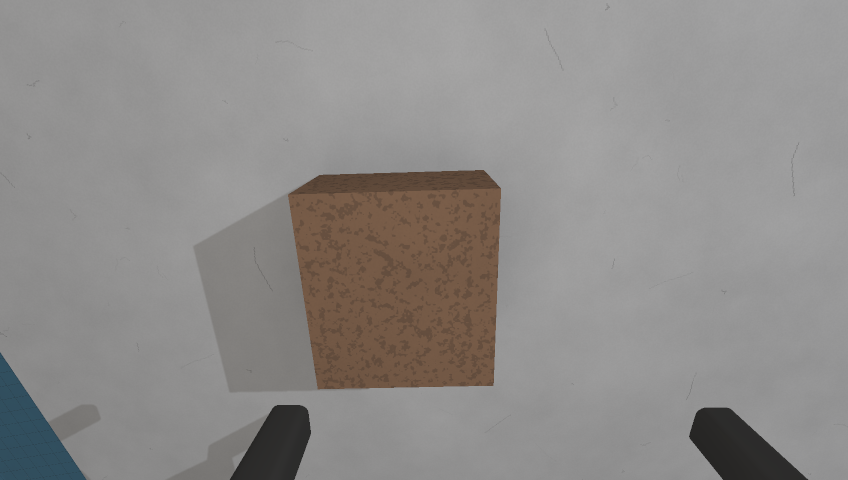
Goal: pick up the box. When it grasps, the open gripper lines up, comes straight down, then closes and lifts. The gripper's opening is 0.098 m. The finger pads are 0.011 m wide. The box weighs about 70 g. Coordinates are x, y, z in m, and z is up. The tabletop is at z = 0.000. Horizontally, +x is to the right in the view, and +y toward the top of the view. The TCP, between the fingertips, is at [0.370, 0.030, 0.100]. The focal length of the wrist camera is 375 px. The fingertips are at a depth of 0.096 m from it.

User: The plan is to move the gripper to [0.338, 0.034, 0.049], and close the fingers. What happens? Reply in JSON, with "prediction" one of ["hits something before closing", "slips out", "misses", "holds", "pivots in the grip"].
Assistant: {"prediction": "misses"}

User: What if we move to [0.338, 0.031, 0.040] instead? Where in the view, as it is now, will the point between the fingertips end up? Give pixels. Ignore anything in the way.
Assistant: [394, 304]

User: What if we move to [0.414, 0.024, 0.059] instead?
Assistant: [601, 349]

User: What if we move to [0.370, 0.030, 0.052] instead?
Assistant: [477, 323]
